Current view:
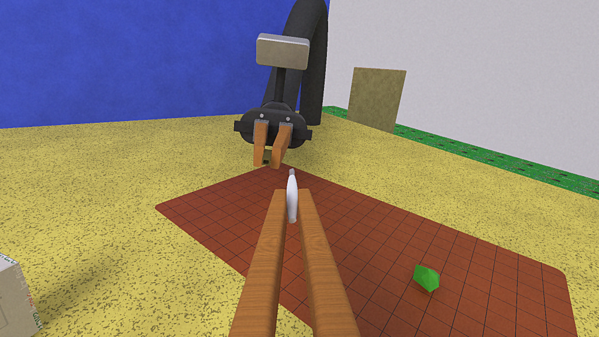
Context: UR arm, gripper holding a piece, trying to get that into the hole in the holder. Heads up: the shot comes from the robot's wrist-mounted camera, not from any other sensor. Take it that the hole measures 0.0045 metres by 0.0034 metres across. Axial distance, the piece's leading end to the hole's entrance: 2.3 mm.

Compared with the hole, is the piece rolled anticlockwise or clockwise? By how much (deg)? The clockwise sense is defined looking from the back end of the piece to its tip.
Can't tell exactly from this view: probably between 24° anticlockwise and 78° anticlockwise. A closer look or another angle would help.

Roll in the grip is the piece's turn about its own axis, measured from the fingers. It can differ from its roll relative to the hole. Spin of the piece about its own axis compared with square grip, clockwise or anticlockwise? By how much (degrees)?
Can't tell exactly from this view: probably between 9° clockwise and 46° anticlockwise. A closer look or another angle would help.

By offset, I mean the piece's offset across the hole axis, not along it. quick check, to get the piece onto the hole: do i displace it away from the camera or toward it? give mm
toward the camera, 4.2 mm

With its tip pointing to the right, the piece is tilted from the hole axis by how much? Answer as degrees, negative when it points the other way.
0

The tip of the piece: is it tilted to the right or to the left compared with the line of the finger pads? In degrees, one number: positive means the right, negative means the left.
0

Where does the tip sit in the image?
[291, 170]

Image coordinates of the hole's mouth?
[266, 162]

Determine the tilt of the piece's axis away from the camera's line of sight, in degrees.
25°

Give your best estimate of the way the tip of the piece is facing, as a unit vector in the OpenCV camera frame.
[-0.03, -0.40, 0.92]

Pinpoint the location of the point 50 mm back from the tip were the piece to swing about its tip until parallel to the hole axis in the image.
[292, 201]

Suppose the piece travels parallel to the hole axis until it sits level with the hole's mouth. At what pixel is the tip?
[291, 169]
